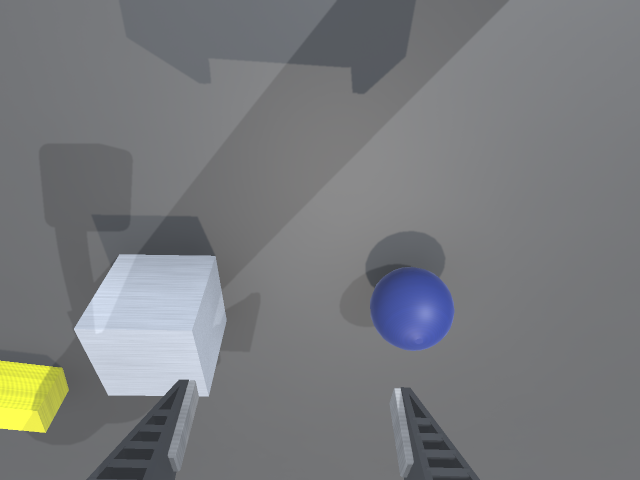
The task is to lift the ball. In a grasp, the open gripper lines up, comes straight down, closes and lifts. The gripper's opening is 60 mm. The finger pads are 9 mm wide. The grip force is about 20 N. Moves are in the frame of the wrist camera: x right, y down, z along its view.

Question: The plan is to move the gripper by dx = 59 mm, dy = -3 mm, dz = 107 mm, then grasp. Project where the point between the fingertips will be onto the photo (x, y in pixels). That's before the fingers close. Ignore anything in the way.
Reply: [409, 317]

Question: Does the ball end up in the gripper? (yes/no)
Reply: yes

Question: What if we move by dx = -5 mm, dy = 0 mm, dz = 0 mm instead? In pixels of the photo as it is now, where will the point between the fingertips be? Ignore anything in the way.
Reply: [280, 391]

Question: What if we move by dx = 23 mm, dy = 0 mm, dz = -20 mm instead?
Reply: [379, 419]
